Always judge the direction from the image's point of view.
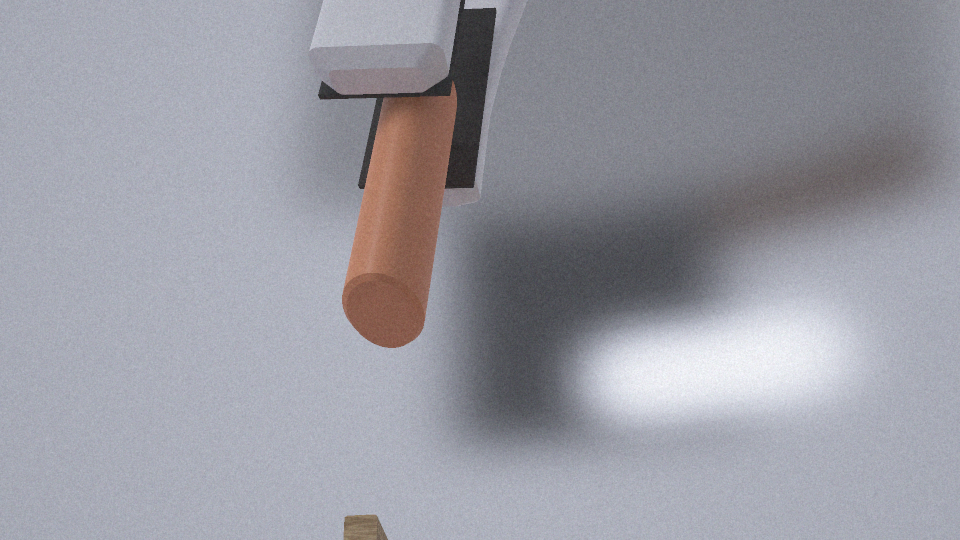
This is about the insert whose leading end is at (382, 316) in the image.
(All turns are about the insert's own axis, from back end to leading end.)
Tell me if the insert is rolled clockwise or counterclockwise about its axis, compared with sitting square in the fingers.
Clockwise
